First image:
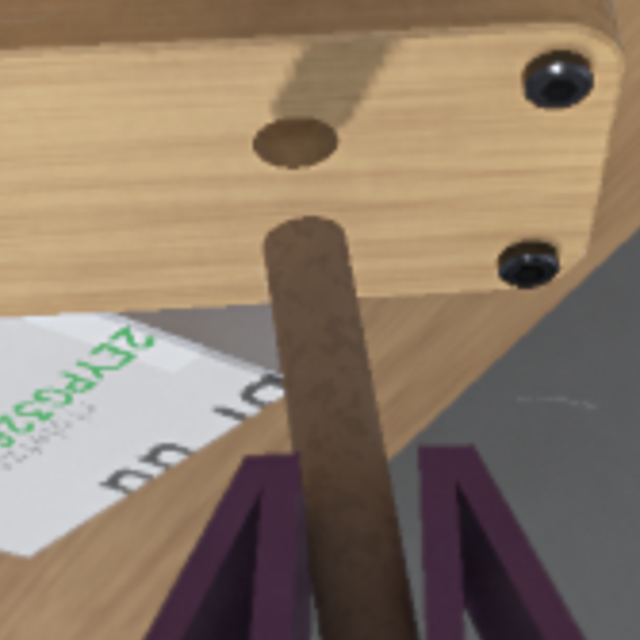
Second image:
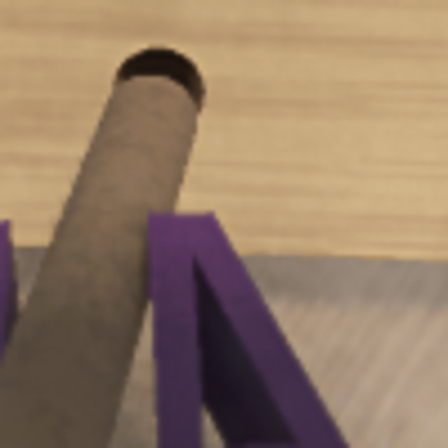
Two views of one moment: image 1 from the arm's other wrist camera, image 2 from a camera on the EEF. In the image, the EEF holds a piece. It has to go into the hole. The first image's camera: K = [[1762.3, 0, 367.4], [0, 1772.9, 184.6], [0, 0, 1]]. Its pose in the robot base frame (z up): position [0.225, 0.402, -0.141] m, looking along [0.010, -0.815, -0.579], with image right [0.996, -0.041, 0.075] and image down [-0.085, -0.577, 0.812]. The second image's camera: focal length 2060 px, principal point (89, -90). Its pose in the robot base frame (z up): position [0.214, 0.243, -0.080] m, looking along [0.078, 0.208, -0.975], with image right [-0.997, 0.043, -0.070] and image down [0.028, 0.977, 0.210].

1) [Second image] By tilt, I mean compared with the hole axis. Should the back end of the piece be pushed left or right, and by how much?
Right, 4°
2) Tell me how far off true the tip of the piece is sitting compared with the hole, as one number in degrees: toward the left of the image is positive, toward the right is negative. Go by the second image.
-4°
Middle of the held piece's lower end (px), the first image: (304, 242)
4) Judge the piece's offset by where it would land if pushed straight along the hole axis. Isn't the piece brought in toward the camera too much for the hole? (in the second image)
Yes
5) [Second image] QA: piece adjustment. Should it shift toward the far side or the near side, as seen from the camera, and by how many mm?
Far side, 0.8 mm
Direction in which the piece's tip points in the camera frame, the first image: [-0.15, -0.78, 0.61]
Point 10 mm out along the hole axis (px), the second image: (153, 134)
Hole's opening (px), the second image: (158, 92)
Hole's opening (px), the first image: (295, 143)
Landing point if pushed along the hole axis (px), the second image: (156, 82)
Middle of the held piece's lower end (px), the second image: (151, 119)
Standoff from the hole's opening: 9.1 mm
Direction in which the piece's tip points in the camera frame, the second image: [0.15, -0.26, 0.96]
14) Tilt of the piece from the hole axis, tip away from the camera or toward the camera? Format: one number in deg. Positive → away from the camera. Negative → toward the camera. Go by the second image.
-3
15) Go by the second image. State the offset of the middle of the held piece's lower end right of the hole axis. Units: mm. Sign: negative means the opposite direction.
-0.3
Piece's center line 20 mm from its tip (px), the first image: (341, 468)
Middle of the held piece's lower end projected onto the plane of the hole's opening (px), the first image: (298, 149)
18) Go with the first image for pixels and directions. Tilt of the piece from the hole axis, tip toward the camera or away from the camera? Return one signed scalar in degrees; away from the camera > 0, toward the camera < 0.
+3
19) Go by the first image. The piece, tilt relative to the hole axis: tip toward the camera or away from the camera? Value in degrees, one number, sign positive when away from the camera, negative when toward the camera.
+3
